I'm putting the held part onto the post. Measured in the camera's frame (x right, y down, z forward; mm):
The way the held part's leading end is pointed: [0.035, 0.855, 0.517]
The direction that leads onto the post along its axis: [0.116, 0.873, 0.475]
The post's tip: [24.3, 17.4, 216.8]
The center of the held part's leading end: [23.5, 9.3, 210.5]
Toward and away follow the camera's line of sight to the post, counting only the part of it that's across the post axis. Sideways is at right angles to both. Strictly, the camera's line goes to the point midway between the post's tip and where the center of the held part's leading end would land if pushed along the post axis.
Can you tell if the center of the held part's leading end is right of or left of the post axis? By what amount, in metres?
Right, 0.0004 m
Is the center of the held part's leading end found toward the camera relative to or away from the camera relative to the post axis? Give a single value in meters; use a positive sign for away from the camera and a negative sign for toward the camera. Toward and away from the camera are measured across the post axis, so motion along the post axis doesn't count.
-0.0016
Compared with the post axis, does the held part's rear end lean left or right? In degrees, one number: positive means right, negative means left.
5
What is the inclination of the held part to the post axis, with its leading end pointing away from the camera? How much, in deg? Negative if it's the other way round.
2
